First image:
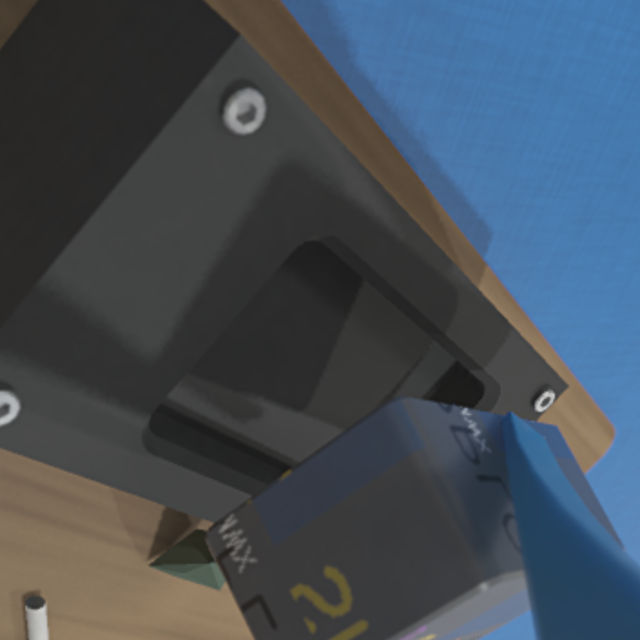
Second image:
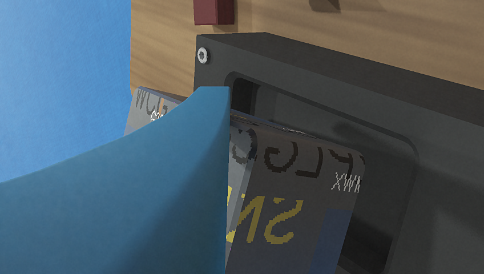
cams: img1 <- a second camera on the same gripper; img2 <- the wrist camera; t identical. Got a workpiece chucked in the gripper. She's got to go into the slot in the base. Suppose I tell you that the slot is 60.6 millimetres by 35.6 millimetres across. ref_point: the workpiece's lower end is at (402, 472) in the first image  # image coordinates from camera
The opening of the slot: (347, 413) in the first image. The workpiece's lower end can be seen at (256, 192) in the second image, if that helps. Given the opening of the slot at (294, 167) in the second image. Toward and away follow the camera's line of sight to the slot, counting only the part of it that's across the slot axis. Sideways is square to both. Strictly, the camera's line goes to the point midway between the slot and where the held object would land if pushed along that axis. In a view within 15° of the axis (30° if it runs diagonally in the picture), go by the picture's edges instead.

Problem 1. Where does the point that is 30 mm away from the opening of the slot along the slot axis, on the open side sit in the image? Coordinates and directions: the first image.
(458, 538)
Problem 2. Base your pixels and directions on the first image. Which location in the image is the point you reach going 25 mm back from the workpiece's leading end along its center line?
(479, 618)
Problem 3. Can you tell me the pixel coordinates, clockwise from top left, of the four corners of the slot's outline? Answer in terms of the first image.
(317, 239), (497, 396), (368, 533), (145, 437)
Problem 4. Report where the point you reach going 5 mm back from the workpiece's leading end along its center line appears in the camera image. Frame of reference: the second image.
(239, 190)
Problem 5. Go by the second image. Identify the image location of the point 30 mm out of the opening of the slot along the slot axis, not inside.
(205, 198)
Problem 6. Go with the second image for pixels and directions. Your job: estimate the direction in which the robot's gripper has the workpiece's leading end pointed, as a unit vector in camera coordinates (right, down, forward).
[0.82, 0.16, 0.55]
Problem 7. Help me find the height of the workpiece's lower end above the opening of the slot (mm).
17.0 mm
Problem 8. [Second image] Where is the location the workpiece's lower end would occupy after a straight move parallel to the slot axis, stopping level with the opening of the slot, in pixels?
(303, 175)
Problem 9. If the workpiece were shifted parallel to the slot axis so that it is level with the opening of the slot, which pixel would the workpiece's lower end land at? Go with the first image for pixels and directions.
(340, 402)
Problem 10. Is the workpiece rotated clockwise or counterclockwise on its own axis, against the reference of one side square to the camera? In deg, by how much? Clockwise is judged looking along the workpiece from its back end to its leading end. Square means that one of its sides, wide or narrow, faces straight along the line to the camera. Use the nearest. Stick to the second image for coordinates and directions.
Clockwise, 15 deg
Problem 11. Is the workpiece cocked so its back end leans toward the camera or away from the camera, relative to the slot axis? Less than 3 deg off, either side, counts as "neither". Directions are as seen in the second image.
neither
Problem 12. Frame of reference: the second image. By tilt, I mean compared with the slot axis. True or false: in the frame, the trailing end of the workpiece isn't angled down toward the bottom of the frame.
True
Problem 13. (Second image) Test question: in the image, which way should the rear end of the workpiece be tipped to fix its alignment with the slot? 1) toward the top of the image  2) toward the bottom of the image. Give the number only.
2
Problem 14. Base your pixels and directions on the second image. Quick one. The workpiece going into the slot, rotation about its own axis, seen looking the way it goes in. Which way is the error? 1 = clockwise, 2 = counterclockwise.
2
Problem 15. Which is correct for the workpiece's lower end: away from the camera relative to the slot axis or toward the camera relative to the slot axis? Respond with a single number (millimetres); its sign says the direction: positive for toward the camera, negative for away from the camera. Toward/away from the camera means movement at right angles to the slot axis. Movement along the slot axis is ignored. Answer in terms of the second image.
2.1
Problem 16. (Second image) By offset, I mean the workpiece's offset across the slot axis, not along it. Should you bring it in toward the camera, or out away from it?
Out away from it
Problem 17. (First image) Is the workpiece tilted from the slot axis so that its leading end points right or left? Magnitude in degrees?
Right, 13 deg
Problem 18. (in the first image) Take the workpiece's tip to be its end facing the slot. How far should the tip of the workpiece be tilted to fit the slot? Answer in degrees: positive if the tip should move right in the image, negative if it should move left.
-13°
